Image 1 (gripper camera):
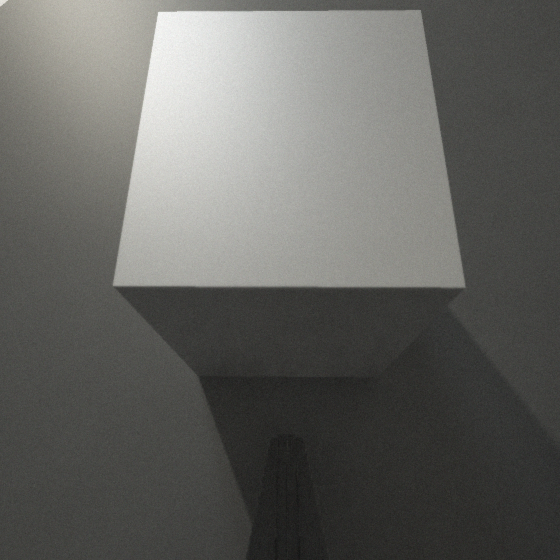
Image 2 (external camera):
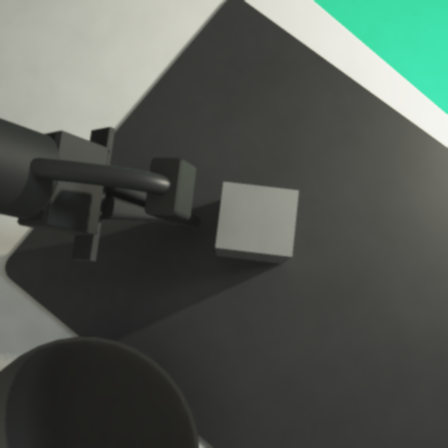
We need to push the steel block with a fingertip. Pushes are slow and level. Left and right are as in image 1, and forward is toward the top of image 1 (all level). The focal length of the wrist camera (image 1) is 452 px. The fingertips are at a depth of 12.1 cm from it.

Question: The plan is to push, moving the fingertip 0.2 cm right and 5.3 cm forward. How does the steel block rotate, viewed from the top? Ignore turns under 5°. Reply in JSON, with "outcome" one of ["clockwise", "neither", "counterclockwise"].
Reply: {"outcome": "neither"}
